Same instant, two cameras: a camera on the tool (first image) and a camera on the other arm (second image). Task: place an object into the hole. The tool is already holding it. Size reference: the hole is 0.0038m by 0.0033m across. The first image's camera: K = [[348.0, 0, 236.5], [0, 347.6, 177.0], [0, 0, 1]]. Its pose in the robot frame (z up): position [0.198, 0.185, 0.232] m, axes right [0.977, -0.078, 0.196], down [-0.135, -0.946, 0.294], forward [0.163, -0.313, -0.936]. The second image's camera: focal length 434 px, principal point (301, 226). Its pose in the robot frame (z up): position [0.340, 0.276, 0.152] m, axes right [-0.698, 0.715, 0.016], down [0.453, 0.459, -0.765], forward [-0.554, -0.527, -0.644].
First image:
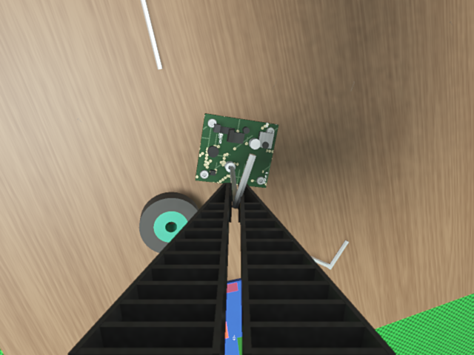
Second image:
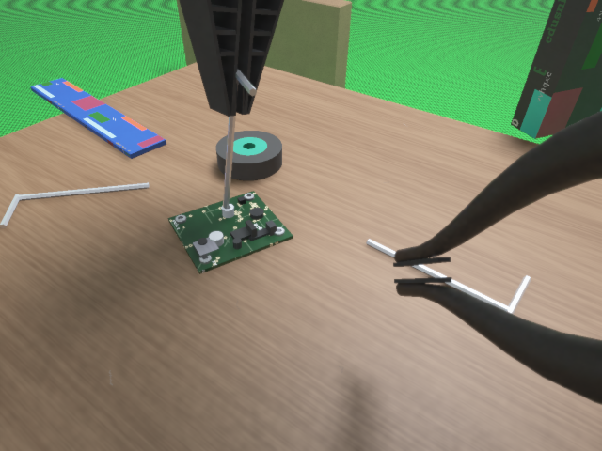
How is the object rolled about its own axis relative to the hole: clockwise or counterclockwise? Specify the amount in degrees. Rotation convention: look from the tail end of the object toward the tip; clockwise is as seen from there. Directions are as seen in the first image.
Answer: Hard to tell from this view: probably between 30.0° clockwise and 20.0° counterclockwise. A closer look or another angle would help.

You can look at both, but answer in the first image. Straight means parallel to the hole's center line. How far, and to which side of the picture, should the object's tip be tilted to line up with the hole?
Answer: 9.2° to the left

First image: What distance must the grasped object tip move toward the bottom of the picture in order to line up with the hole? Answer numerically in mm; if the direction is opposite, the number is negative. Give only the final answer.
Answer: -0.4

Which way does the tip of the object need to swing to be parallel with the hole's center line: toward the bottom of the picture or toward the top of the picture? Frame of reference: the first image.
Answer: up

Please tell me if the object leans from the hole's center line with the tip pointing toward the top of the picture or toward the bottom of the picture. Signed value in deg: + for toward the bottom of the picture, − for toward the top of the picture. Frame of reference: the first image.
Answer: 2.1

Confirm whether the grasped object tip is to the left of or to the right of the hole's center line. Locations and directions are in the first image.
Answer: right

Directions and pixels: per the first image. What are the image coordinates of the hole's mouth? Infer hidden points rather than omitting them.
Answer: (230, 167)

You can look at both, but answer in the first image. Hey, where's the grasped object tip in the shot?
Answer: (232, 168)

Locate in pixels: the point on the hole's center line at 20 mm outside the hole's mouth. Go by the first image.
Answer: (236, 176)

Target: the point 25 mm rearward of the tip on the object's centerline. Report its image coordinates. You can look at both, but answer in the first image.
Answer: (233, 178)

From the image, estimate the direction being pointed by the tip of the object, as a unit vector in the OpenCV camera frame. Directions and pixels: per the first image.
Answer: [-0.04, -0.26, 0.96]

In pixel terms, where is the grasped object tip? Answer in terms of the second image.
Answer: (225, 206)

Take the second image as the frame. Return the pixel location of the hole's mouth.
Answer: (227, 207)

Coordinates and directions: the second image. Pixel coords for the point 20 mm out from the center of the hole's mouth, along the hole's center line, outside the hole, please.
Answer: (224, 176)

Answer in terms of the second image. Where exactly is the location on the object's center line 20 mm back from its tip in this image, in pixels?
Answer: (228, 174)

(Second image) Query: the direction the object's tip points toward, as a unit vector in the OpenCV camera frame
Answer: [-0.16, 0.80, 0.57]

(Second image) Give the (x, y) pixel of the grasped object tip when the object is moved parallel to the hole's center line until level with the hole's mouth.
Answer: (225, 207)

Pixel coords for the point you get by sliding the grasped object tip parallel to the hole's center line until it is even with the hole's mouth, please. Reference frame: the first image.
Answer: (231, 168)

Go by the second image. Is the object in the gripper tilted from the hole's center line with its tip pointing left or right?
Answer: left

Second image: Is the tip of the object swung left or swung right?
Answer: It's swung left.
